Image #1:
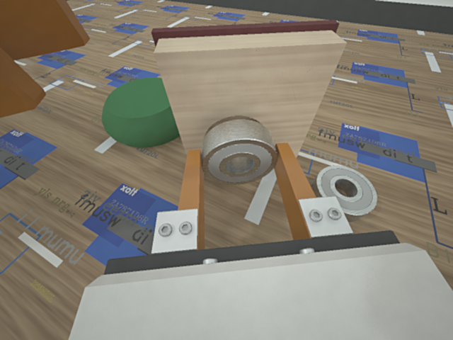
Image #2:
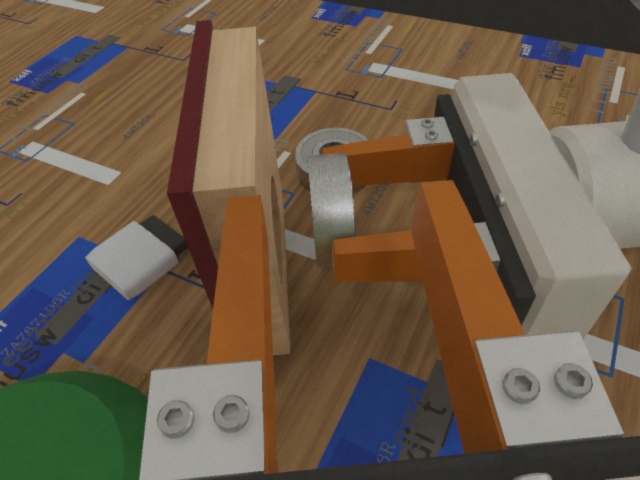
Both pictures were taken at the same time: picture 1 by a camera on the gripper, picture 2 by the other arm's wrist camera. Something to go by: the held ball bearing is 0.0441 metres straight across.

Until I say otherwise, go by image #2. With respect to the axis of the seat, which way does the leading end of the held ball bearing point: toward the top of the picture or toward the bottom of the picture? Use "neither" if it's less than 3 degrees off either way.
neither
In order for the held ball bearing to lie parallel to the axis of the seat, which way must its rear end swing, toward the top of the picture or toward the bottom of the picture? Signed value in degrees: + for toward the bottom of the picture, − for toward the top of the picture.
-1
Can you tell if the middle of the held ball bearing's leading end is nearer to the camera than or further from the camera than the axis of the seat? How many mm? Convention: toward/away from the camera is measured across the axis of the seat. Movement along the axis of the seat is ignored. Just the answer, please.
7.9 mm nearer
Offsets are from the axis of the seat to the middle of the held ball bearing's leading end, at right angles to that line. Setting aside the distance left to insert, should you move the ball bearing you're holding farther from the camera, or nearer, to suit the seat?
Farther
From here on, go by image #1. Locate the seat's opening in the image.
[235, 141]
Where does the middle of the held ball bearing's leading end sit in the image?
[237, 147]
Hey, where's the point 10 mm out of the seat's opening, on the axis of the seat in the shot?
[237, 152]
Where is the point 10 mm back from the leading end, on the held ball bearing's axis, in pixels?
[238, 159]
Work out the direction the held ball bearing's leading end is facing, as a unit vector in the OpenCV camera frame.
[-0.09, -0.80, 0.59]
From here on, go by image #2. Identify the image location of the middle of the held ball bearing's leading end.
[312, 212]
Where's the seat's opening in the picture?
[278, 231]
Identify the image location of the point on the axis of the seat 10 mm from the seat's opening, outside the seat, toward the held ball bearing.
[302, 229]
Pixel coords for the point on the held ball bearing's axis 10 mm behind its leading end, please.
[337, 210]
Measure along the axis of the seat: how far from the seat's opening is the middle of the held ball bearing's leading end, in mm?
14.5 mm
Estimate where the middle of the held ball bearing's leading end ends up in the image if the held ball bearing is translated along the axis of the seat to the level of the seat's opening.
[275, 216]
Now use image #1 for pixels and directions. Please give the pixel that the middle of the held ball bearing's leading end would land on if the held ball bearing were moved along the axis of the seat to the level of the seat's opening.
[234, 131]
